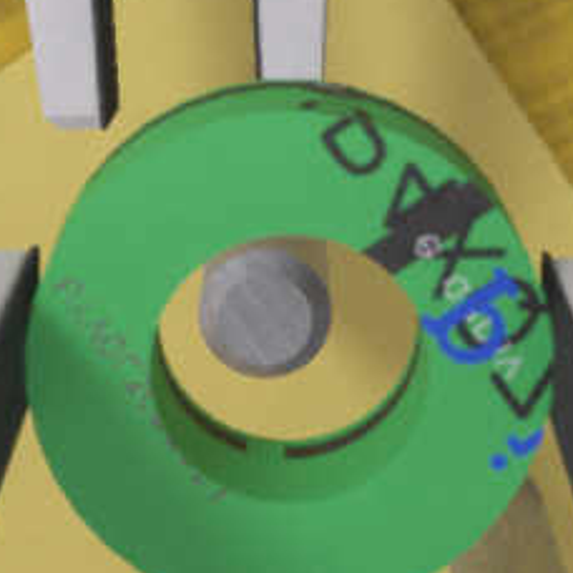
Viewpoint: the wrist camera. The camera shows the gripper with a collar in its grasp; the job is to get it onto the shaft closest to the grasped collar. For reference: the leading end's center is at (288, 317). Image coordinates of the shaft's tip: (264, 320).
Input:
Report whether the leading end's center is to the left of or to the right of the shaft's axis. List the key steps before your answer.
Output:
Leading end at (288, 317), shaft at (264, 320)
Gap along the axis ≈ 37.9 mm
Pushed straight on, it lands at (286, 206)
Its miss has a component of 20.8 px to the right
Scale that way ≈ 10.23 px/mm
Offset = 20.8 / 10.23 = 2.0 mm
Answer: Right
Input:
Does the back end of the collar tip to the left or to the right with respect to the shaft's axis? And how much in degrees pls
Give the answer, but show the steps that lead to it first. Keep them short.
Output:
Leading end at (288, 317)
10 mm back along its center line: (289, 354)
If it were straight, that would be at (288, 354)
The difference has a component of 0.9 px to the right
At about 13.3 px/mm, that's 0.9 / 13.3 = 0.1 mm
Its back end leans asin(0.1 / 10) = 1° that way, so its leading end points to the left
Answer: Right, 1°
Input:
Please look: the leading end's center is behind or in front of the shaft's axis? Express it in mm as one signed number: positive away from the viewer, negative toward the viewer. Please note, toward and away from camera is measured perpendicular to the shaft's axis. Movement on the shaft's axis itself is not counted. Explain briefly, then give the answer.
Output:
Leading end at (288, 317), shaft at (264, 320)
Gap along the axis ≈ 37.9 mm
Pushed straight on, it lands at (286, 206)
Its miss has a component of 113.9 px toward the viewer
Scale that way ≈ 9.88 px/mm
Offset = 113.9 / 9.88 = 11.5 mm
Answer: -11.5
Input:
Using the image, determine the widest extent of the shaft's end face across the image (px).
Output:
94 px
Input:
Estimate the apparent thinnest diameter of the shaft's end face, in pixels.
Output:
90 px
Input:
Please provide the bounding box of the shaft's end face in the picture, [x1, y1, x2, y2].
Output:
[217, 274, 311, 365]
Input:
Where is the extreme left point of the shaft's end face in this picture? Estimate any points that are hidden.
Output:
(217, 319)
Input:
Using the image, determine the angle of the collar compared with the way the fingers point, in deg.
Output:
2°
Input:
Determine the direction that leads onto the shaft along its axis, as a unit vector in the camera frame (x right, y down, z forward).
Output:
[0.00, -0.22, 0.97]
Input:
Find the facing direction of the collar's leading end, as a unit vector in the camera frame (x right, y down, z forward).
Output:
[-0.01, -0.22, 0.97]
